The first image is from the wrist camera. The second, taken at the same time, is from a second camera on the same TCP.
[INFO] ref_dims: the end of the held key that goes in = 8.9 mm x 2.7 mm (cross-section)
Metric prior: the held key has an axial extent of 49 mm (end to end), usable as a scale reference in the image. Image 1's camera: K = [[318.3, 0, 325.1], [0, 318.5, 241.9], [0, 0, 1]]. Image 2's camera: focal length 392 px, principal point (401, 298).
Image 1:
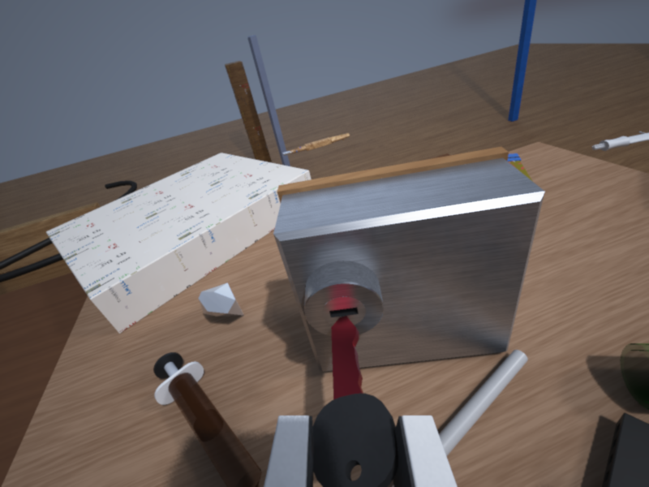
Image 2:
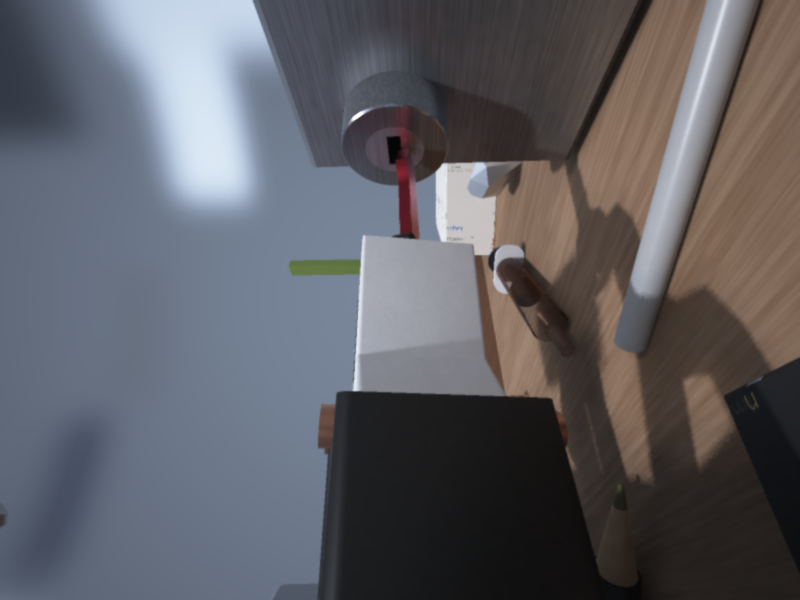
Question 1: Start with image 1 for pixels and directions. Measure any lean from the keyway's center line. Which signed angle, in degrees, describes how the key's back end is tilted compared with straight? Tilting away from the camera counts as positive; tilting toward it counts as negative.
+2.9°

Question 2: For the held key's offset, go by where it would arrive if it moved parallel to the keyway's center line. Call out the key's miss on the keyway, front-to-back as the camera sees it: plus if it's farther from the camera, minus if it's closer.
+2.5 mm

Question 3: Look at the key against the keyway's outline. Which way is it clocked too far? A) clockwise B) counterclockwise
B

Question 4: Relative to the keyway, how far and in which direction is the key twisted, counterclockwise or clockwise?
It's twisted 13.0° counterclockwise.

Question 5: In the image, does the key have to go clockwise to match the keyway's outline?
Yes.

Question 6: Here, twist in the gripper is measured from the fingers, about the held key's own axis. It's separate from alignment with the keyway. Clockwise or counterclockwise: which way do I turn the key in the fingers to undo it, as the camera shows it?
clockwise

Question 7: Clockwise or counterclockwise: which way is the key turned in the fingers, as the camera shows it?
counterclockwise
